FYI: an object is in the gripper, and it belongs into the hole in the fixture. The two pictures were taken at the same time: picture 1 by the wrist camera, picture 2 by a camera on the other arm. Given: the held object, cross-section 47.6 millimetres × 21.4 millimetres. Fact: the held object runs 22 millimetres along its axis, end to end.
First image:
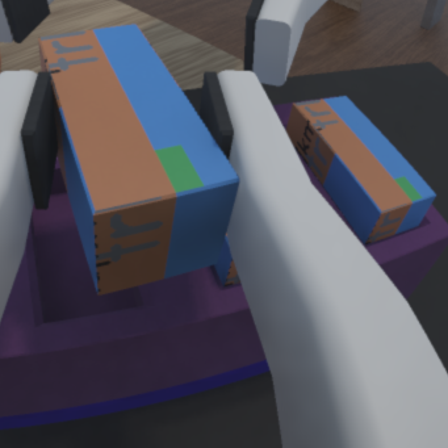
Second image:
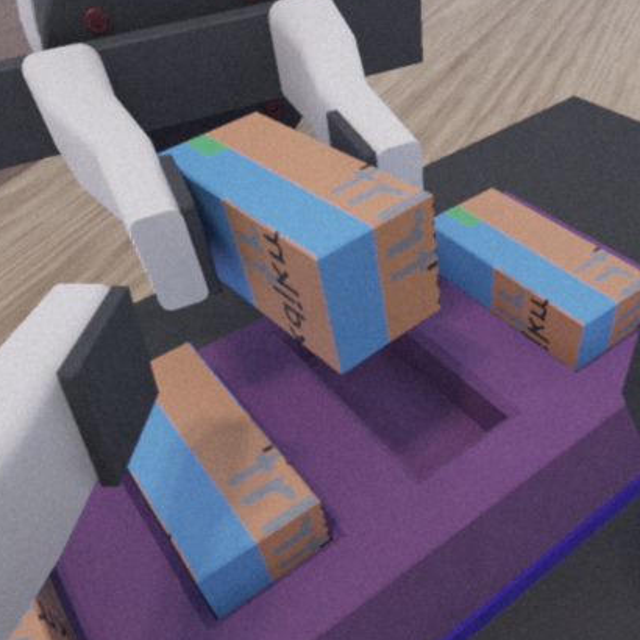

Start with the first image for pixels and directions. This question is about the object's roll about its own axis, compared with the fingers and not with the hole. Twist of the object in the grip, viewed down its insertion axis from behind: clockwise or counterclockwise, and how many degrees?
Counterclockwise 17.1°
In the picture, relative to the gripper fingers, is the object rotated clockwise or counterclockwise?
It's rotated counterclockwise.
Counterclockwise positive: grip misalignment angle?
+17.1°
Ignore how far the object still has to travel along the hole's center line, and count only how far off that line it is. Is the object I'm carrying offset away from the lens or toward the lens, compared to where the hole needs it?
It's offset toward the lens.
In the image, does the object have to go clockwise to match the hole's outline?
Yes.
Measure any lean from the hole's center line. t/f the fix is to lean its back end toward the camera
false
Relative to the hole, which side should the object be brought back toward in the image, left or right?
Left
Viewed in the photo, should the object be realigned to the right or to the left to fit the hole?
Left
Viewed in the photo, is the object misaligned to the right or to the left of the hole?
Right
